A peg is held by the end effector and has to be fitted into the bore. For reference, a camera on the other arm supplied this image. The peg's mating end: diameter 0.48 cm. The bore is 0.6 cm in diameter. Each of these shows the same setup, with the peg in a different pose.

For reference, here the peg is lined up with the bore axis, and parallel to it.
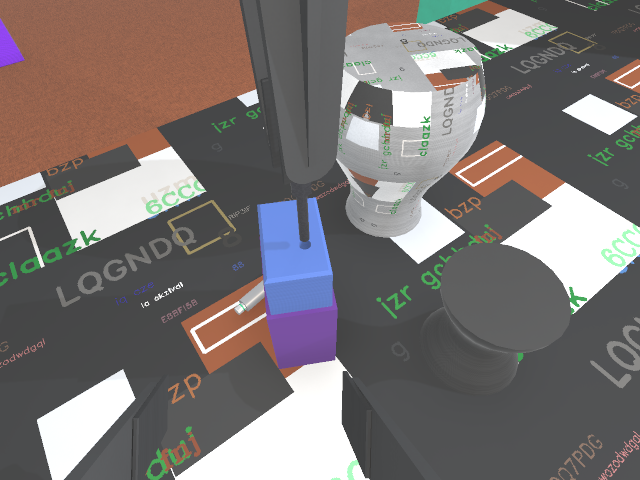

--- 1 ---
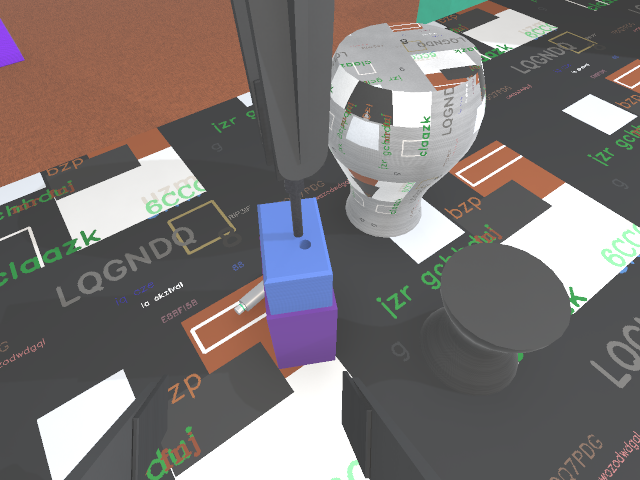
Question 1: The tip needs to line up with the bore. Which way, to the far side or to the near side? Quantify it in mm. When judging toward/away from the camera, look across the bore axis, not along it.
near side, 5.7 mm
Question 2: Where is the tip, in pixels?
(298,233)
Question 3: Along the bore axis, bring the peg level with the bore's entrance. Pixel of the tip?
(298,235)
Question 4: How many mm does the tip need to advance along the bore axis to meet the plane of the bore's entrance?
1.6 mm
